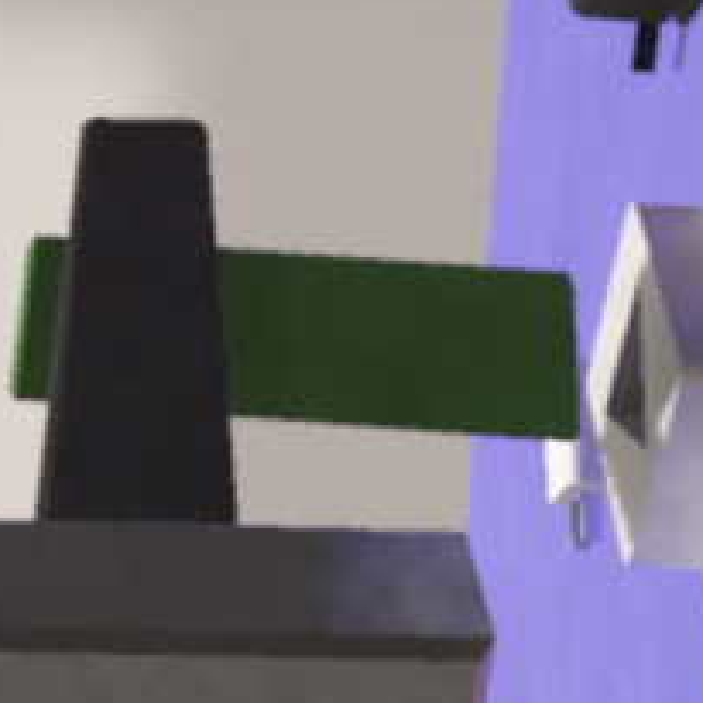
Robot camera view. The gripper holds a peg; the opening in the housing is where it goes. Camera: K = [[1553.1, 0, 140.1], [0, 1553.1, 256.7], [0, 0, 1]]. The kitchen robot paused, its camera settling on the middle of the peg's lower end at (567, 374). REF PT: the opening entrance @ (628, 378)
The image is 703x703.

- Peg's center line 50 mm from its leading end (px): (58, 336)
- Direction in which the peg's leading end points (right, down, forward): [1.00, 0.07, -0.05]
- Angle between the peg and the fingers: 93.8°
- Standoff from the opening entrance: 5.9 mm
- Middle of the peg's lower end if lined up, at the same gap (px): (567, 374)
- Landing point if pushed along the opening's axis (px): (629, 378)
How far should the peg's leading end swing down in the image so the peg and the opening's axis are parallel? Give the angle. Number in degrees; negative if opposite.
-0.1
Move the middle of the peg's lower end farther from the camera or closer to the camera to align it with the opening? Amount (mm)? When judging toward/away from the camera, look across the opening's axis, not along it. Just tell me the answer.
0.0 mm
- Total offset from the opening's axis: 0.0 mm
